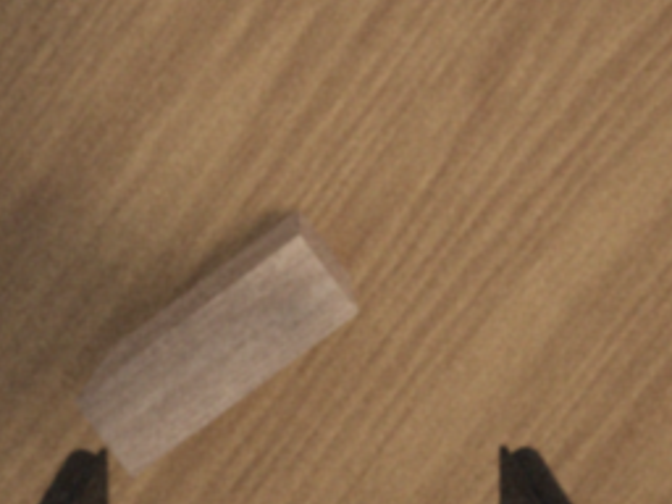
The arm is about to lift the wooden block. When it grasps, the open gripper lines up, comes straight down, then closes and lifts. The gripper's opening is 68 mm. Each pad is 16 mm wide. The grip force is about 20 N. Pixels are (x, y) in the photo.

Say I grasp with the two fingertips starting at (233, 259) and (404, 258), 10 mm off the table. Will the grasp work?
No
